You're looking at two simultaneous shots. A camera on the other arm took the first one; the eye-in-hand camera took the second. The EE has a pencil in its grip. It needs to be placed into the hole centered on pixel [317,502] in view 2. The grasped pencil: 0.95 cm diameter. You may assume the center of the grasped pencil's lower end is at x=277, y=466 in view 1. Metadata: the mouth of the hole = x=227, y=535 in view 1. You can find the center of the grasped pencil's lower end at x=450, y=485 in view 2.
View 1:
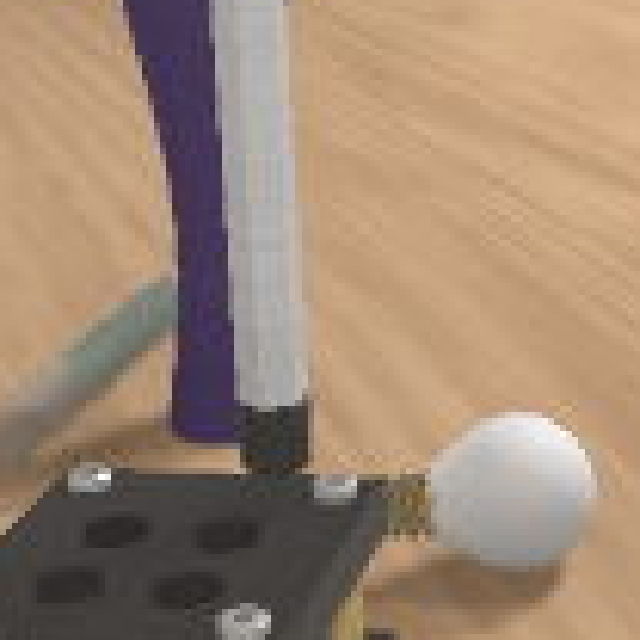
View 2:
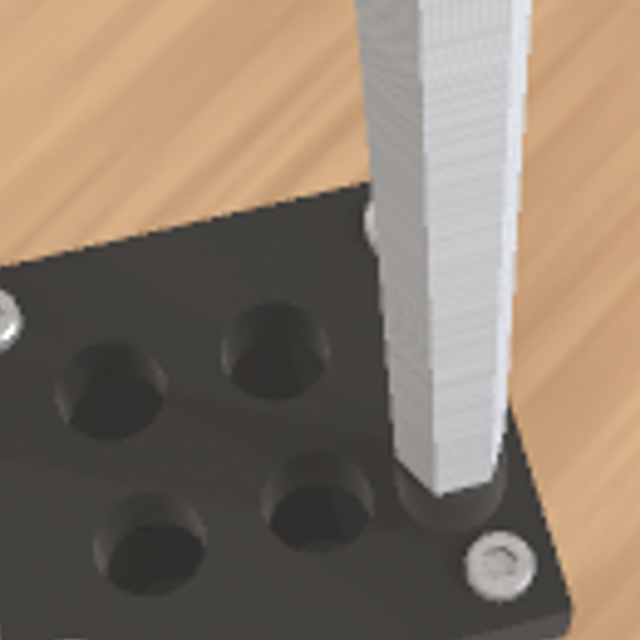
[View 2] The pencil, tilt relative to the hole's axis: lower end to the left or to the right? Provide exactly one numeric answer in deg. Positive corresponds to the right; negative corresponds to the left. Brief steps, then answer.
Lower end at x=450, y=485
50 mm back along its center line: x=447, y=219
If it were straight, that would be at x=474, y=188
The difference has a component of 27.3 px to the left
At about 15.6 px/mm, that's 27.3 / 15.6 = 1.8 mm
Its top leans asin(1.8 / 50) = 2° that way, so its lower end points to the right
Answer: 2
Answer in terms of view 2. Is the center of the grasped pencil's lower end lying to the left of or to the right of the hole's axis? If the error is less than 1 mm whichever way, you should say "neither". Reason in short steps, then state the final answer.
Lower end at x=450, y=485, hole at x=317, y=502
Gap along the axis ≈ 4.8 mm
Pushed straight in, it lands at x=449, y=505
Its miss has a component of 131.9 px to the right
Scale that way ≈ 10.97 px/mm
Offset = 131.9 / 10.97 = 12.0 mm
Answer: right
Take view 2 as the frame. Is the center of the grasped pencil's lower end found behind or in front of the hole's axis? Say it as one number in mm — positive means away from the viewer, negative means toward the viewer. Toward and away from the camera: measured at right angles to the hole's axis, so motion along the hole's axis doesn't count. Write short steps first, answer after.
View 2: lower end at x=450, y=485, hole at x=317, y=502
View 1: lower end at x=277, y=466, hole at x=227, y=535
Let g be the gap along the axis, d the offset away from view 2's camera, and s the offset to the right in view 2
s ≈ 12.0 mm
In view 2 it looks 0.4 mm out along the axis: 0.37 g + 0.92 d - 0.08 s = 0.4
In view 1 it looks 8.4 mm out along the axis: 0.91 g + 0.24 d + 0.34 s = 8.4
Solving: g = 4.9 mm, d = -0.5 mm
Answer: -0.5
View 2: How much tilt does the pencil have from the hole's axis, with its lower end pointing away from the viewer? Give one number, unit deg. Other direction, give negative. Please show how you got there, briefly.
If it were straight, the pencil would be seen about 22° from end-on
It's seen about 20° from end-on
Its top leans 22 - 20 = 2° toward the viewer, so its lower end points away from the viewer
Answer: 2
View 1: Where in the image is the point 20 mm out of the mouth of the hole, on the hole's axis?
x=215, y=392
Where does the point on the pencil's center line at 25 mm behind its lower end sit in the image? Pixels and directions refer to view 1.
x=266, y=293
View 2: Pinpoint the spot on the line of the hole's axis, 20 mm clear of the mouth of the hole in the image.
x=308, y=410
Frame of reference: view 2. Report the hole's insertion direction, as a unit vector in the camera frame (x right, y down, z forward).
[-0.03, 0.26, 0.96]
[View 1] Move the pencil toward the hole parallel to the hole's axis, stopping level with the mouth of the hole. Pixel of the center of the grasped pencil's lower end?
x=279, y=499
